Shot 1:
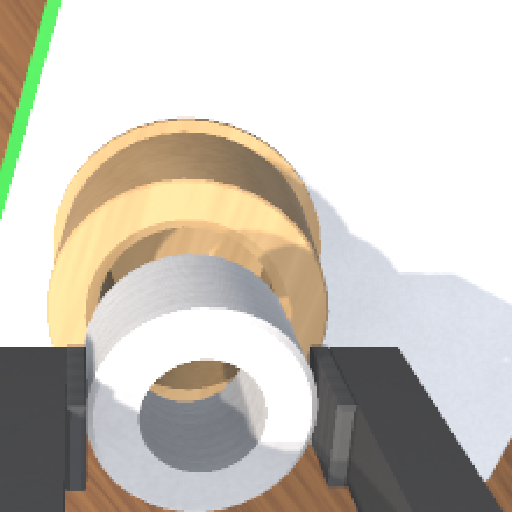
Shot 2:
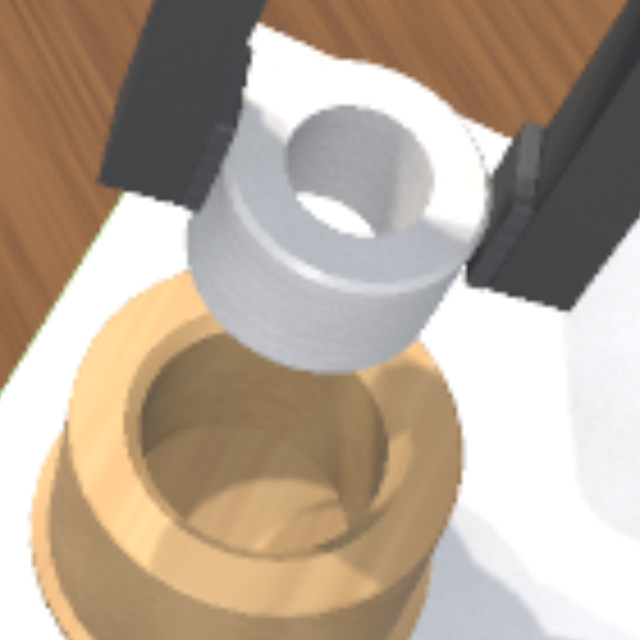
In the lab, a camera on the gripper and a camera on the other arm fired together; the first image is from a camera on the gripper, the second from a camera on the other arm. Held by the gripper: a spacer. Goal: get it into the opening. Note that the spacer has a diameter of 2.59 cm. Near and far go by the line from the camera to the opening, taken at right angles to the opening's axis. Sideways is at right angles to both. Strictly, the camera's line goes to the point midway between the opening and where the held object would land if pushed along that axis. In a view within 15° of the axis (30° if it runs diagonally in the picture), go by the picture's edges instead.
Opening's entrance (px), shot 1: x=187, y=316
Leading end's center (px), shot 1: x=188, y=351
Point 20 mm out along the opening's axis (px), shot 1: x=187, y=378
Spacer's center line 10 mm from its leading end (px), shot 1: x=196, y=388
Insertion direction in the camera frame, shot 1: [0.01, -0.41, 0.91]
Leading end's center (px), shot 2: x=313, y=256
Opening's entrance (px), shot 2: x=266, y=430
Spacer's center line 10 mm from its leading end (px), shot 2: x=340, y=206
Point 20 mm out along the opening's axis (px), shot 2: x=296, y=340
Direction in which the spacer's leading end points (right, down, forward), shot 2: [-0.11, 0.50, 0.86]
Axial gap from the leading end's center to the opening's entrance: 25.5 mm
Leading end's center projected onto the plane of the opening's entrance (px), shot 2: x=273, y=375
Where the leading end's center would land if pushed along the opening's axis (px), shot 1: x=187, y=274
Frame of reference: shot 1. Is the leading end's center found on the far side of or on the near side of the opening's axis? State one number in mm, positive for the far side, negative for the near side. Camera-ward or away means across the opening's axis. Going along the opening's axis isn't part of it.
-6.7
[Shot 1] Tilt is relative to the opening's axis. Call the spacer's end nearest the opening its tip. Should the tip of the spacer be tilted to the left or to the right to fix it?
The tip should be tilted to the right.
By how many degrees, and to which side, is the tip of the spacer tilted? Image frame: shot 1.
5° to the left
